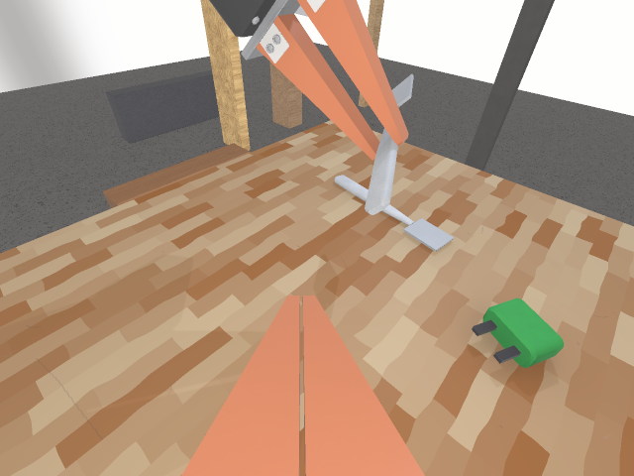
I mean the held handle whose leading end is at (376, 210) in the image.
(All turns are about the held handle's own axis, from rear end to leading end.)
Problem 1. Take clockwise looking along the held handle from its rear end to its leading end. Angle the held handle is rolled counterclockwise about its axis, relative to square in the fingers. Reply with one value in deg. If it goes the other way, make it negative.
0.0
